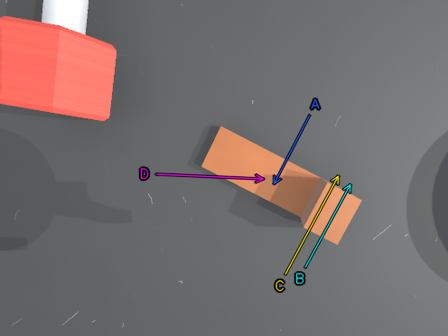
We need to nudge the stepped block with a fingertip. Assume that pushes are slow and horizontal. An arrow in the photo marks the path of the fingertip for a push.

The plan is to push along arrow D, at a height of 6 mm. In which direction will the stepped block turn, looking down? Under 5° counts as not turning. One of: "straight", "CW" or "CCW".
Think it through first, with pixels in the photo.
The push goes from (156, 174) to (263, 178).
In the photo, it goes mostly right.
The center of mass is at (297, 191).
The push's line passes above the center of mass.
Pushing right, above the center of mass, turns it clockwise.
Answer: CW
